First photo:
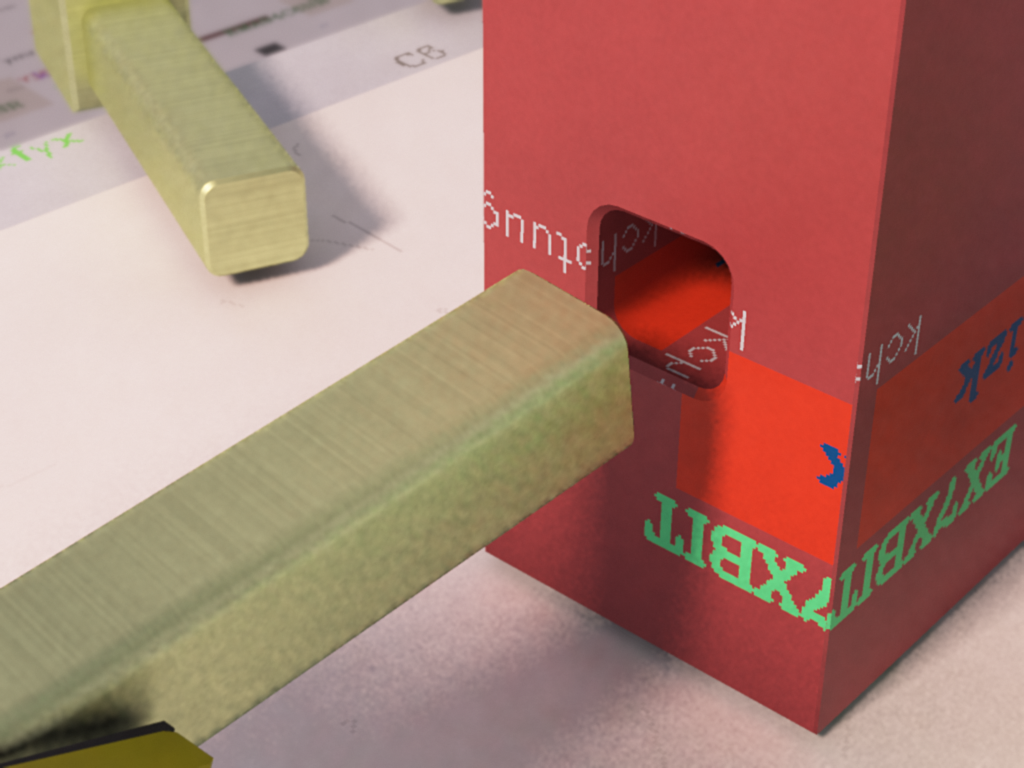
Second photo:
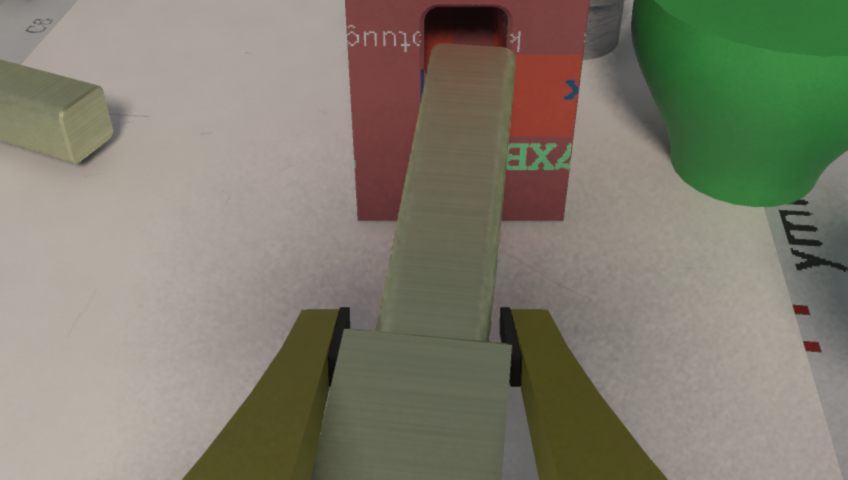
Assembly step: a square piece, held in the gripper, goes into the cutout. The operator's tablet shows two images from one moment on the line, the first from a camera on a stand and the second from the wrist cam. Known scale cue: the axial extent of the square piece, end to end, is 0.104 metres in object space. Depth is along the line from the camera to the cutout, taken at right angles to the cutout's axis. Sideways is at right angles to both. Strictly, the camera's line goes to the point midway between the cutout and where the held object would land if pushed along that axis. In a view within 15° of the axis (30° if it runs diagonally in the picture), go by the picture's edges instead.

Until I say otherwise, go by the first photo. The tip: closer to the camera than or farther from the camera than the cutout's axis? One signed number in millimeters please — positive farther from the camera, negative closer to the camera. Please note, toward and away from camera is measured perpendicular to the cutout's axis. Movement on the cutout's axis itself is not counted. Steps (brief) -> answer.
The first photo: tip at (577, 355), cutout at (656, 303)
The second photo: tip at (472, 78), cutout at (465, 47)
Let g be the gap along the axis, d the offset away from the first photo's camera, and s the offset downward in the first photo
s ≈ 0.1 mm
In the first photo it looks 9.6 mm out along the axis: 0.72 g + 0.69 d = 9.6
In the second photo it looks 1.0 mm across the axis (right is positive): -0.76 d + 0.65 s = 1.0
Solving: g = 14.5 mm, d = -1.2 mm
So: -1.2

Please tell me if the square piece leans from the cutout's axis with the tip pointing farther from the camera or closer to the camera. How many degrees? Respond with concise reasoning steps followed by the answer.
Tip at (577, 355)
50 mm back along its center line: (176, 617)
If it were straight, that would be at (209, 591)
The difference has a component of 50.4 px farther from the camera
At about 5.39 px/mm, that's 50.4 / 5.39 = 9.4 mm
Its tail end leans asin(9.4 / 50) = 11° that way, so its tip points closer to the camera
So: Closer, 11°

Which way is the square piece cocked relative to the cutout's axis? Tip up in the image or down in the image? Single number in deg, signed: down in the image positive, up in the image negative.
0
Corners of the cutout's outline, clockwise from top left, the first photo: (594, 205), (728, 259), (717, 401), (590, 343)
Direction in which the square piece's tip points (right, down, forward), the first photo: [0.74, -0.48, 0.47]
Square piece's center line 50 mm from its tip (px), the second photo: (445, 265)
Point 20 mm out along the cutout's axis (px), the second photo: (468, 95)
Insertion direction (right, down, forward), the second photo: [0.00, -0.63, 0.77]
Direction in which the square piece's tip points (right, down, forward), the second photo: [0.12, -0.73, 0.67]
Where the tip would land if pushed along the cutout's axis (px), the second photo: (469, 43)
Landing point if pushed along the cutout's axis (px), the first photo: (663, 300)

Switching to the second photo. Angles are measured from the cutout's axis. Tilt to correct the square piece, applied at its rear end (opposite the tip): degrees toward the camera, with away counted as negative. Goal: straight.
7°

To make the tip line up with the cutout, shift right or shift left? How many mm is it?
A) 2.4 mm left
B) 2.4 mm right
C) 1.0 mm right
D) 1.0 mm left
D

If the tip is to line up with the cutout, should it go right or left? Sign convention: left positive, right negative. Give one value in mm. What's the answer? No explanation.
1.0
